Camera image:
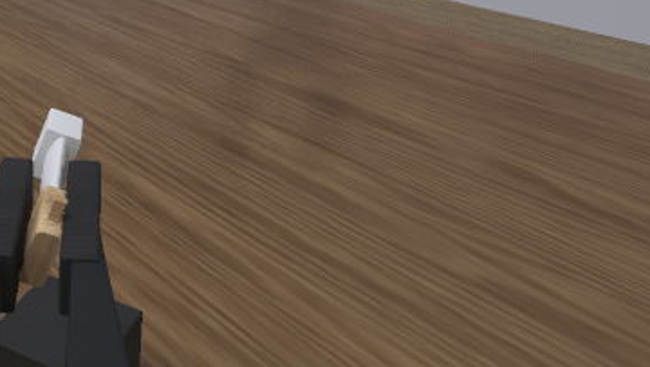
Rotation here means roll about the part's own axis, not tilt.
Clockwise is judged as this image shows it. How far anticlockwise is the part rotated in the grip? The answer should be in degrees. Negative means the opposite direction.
-19
